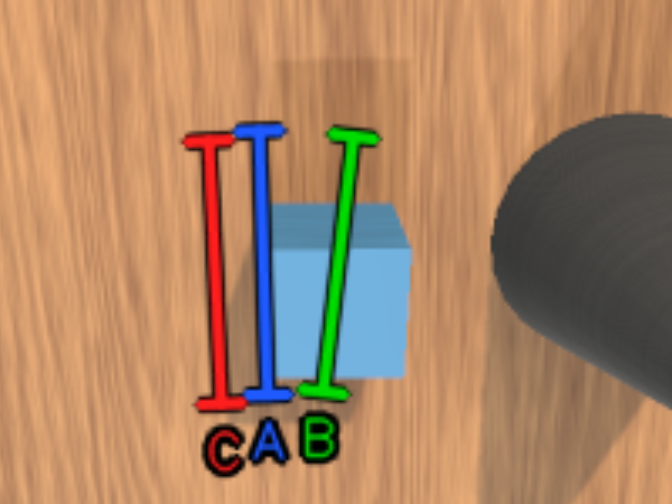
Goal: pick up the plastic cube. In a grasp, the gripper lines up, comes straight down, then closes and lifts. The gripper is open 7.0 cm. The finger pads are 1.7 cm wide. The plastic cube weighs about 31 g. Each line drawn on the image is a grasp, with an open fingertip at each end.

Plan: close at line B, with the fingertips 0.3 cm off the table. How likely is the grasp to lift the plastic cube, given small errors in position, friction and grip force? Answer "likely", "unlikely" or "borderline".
likely
